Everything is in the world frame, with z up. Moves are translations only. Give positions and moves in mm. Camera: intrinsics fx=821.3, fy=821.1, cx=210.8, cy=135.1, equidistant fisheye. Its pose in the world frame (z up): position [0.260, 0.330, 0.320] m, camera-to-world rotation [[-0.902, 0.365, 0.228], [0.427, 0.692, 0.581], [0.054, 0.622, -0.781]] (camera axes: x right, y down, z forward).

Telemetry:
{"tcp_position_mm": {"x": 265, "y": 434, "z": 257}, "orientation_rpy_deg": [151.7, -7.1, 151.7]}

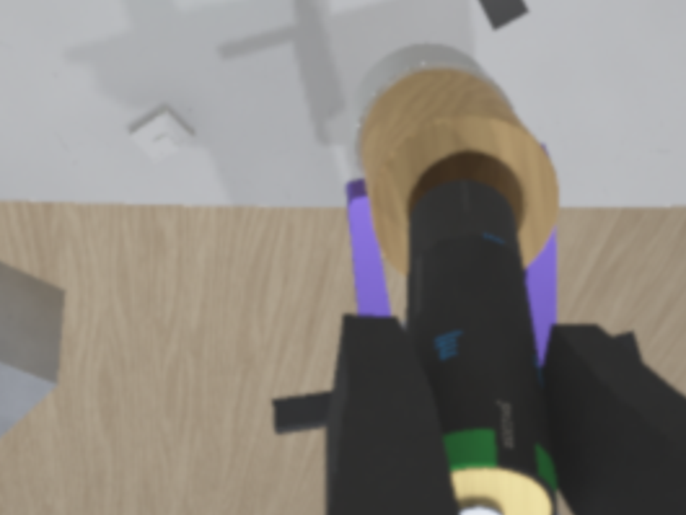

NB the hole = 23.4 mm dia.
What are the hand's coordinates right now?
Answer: {"x": 265, "y": 434, "z": 257}
